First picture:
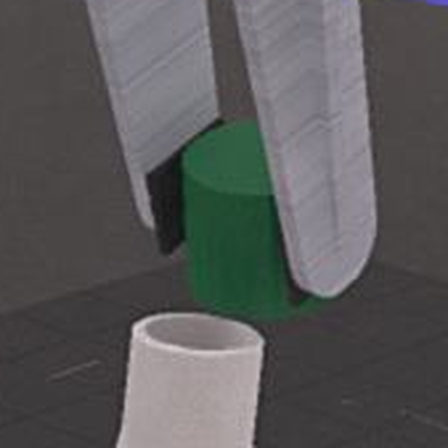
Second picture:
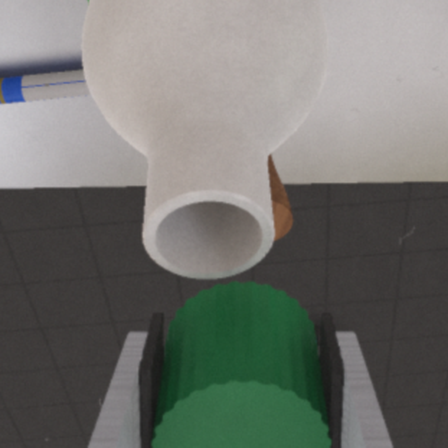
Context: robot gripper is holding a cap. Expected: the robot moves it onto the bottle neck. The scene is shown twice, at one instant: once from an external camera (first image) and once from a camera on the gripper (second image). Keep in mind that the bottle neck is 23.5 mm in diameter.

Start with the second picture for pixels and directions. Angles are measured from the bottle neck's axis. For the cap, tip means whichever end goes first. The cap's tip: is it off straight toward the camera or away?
Away, by 16°.
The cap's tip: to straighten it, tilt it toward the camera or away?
Toward, by 16°.
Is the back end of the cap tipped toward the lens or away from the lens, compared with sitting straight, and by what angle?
Toward the lens, 16°
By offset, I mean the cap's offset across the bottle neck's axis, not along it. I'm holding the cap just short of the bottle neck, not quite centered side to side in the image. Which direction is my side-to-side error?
Rightward.
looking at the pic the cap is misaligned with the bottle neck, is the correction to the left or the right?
to the left
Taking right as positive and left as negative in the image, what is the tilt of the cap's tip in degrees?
2°
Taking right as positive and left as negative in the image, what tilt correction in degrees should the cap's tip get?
-2°
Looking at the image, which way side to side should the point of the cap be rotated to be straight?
Left
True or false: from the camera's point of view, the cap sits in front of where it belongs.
False
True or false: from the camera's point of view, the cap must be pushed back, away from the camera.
False
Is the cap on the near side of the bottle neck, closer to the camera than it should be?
No
